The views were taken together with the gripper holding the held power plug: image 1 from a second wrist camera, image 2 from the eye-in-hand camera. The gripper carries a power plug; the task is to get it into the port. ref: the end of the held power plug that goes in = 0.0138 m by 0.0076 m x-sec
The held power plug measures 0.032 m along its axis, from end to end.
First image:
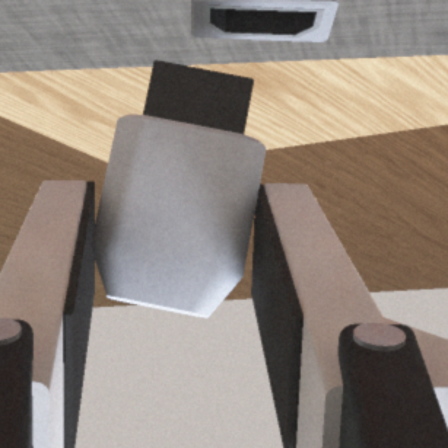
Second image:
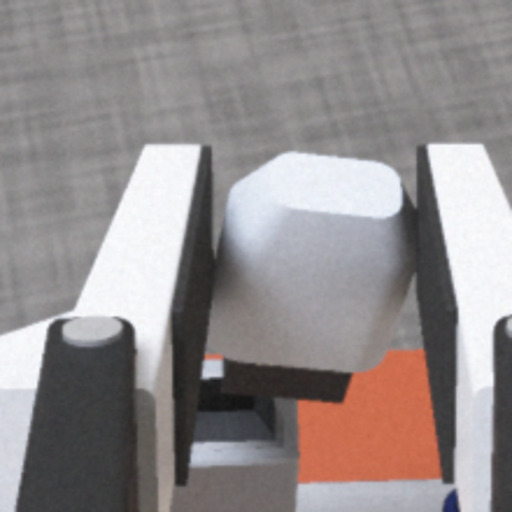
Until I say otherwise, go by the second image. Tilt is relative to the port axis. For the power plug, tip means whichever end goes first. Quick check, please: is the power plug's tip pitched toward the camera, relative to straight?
Yes

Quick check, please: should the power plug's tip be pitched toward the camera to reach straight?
No

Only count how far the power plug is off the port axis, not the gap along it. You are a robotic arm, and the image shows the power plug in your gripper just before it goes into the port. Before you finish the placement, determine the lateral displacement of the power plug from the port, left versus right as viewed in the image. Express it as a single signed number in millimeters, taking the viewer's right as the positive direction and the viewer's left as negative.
+7.9 mm

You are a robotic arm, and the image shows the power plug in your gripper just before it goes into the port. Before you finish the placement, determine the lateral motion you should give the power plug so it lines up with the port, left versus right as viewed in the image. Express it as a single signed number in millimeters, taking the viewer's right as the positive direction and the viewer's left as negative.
-7.9 mm

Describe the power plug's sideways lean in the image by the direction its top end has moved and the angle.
Right, 8°

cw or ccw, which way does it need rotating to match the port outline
ccw
